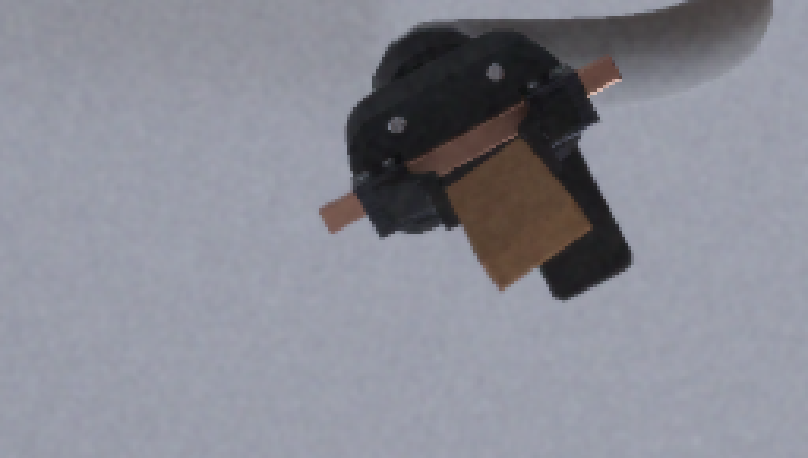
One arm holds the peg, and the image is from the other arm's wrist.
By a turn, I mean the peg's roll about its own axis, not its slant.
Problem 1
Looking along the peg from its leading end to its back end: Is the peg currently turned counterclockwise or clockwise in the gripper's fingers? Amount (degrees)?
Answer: 7° counterclockwise
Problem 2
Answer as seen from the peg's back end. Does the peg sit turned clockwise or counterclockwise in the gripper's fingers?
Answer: clockwise
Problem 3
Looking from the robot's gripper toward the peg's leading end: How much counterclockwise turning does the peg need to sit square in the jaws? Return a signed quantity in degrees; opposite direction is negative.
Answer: 7
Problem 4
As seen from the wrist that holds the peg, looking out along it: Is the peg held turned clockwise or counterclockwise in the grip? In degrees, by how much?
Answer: 7° clockwise
